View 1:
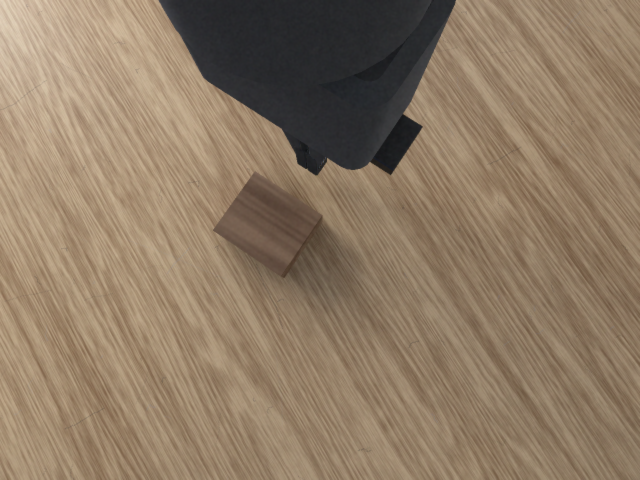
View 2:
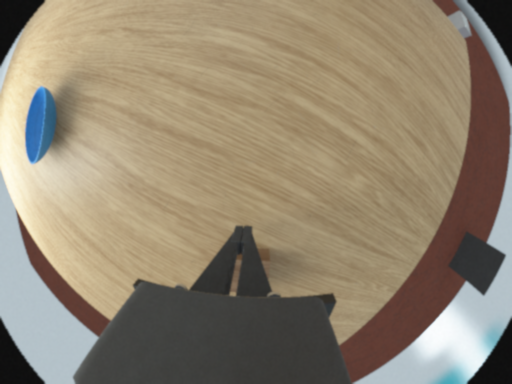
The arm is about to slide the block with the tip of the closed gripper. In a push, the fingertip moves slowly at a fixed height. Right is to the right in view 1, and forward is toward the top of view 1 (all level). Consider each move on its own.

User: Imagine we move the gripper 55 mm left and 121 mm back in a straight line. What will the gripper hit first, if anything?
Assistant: The block

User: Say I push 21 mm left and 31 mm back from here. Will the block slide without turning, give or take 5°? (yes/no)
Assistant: yes

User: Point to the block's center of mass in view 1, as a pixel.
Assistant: (270, 226)

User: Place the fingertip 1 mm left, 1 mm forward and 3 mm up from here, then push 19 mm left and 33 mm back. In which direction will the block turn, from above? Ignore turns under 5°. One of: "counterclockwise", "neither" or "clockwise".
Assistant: neither

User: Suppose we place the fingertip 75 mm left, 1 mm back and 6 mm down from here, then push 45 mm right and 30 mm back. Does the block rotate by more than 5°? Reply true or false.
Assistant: false

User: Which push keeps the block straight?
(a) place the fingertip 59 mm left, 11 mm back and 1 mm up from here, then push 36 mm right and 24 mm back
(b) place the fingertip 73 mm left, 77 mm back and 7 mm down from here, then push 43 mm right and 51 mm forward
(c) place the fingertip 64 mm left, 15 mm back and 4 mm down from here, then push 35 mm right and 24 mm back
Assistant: (a)

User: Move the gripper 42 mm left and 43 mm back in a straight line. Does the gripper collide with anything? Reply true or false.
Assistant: true

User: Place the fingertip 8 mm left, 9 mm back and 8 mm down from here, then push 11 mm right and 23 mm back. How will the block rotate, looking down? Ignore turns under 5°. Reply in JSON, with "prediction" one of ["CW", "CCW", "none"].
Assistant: {"prediction": "CW"}

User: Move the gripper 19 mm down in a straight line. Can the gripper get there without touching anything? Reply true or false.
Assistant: false
